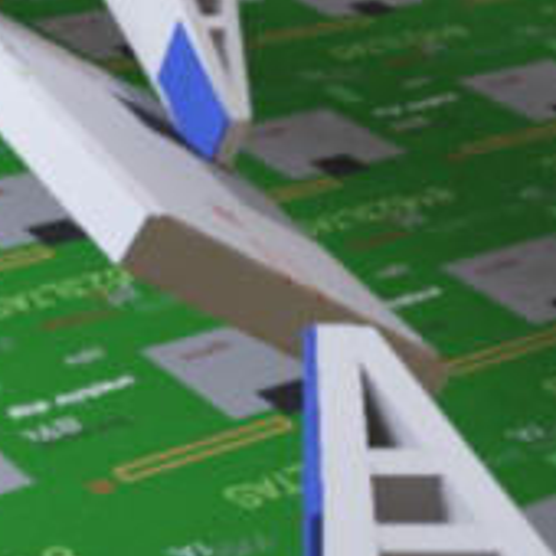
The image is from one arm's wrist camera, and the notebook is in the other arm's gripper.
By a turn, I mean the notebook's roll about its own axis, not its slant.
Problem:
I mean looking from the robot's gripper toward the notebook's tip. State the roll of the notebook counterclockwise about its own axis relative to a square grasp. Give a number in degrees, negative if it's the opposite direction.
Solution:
28.4
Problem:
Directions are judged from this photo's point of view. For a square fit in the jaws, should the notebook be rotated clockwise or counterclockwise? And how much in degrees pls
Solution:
Counterclockwise, 28.4°
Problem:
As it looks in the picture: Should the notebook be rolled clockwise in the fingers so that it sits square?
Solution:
No
